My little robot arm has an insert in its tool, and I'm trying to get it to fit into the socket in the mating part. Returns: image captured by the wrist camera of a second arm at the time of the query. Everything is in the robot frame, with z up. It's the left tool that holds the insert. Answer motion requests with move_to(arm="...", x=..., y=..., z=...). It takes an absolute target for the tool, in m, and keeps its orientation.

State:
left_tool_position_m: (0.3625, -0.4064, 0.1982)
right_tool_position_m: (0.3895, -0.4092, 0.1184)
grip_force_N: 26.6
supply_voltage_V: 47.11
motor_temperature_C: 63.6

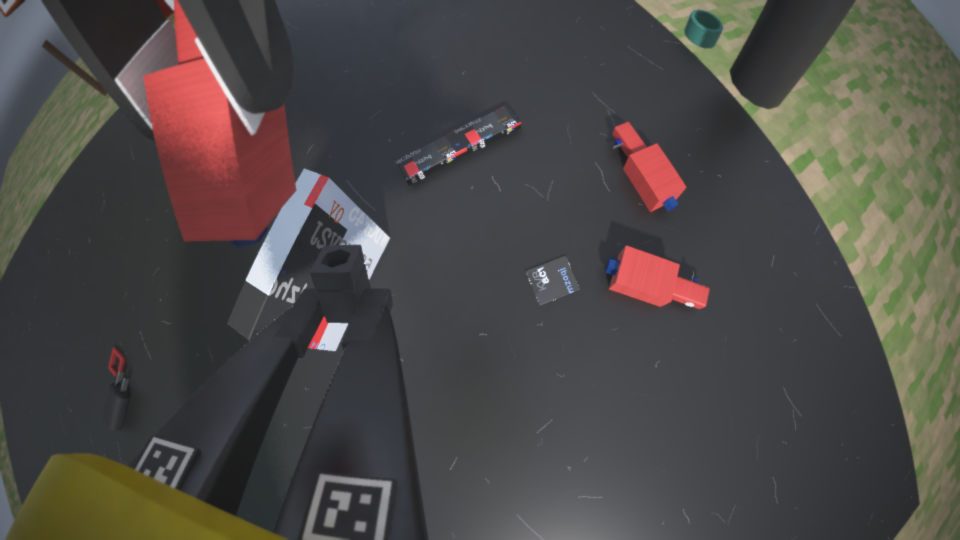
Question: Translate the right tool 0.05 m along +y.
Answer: move_to(arm="right", x=0.3895, y=-0.3592, z=0.1184)
